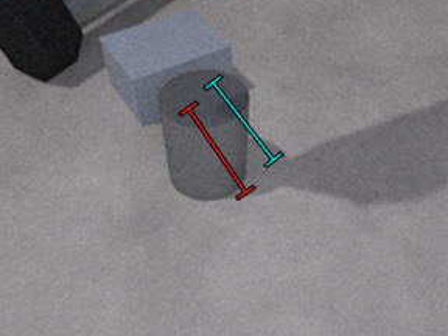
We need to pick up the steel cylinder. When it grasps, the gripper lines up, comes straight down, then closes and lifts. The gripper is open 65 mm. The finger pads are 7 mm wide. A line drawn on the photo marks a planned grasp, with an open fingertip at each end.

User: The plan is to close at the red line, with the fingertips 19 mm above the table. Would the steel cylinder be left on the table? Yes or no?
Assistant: No
